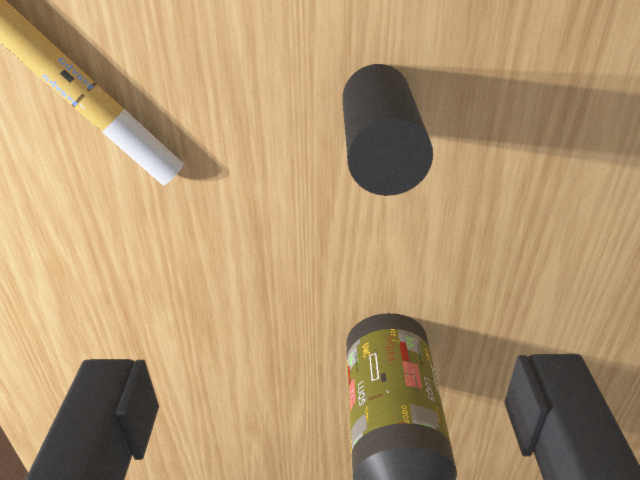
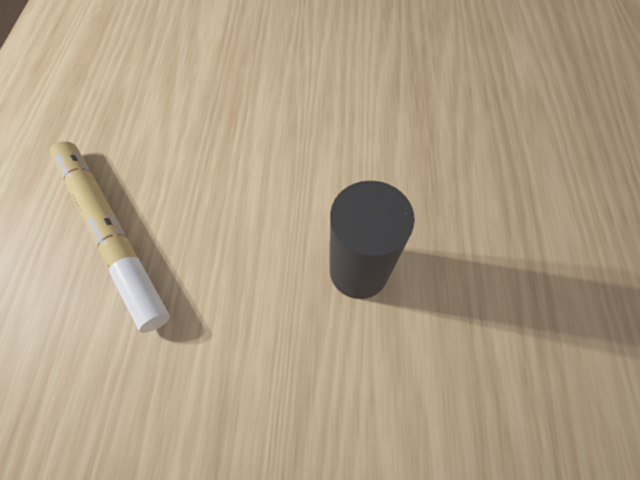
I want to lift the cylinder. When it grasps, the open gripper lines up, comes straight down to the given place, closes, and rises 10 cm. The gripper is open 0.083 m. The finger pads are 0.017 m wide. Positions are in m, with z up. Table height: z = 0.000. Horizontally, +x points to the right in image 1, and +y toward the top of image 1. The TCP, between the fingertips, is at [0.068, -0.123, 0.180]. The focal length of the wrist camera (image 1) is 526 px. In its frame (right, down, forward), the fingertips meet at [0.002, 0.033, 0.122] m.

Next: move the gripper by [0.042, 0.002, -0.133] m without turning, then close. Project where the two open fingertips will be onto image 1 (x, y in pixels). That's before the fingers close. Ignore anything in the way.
[328, 136] and [519, 133]

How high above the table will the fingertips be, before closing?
0.047 m

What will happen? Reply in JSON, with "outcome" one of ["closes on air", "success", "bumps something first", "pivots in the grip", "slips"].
{"outcome": "success"}
